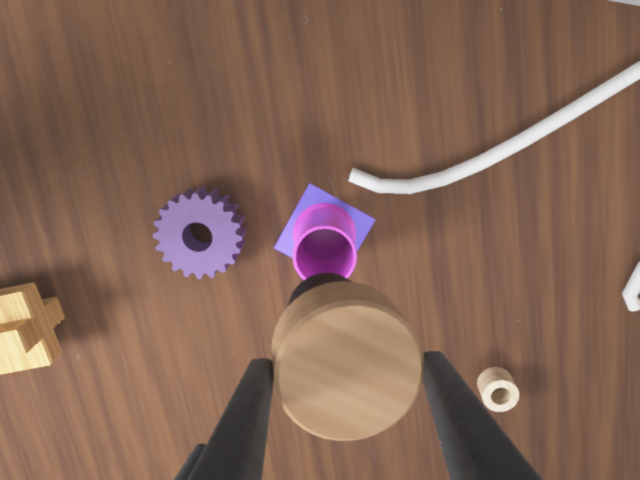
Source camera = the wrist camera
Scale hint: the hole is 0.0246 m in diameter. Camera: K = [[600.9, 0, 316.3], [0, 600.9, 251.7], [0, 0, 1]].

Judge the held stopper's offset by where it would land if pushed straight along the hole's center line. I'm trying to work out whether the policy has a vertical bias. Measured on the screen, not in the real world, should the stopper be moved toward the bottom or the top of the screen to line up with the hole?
Bottom
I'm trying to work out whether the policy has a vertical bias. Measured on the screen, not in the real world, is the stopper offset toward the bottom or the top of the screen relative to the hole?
Top
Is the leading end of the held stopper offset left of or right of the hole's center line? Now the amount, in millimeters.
0.0 mm
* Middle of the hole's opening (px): (324, 256)
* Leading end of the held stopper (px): (325, 309)
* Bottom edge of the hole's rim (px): (324, 284)
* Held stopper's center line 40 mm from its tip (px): (348, 368)
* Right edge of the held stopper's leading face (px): (363, 307)
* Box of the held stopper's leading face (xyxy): [288, 272, 363, 344]
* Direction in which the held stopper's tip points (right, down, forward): [-0.11, -0.24, 0.97]
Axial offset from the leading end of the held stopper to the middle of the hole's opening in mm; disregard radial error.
Unclear from nearly end-on: probably 71 to 98 mm. A look from the side would help.
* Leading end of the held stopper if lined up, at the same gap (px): (325, 328)
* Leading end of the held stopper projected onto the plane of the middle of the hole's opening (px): (324, 242)
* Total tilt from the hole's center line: 7 degrees
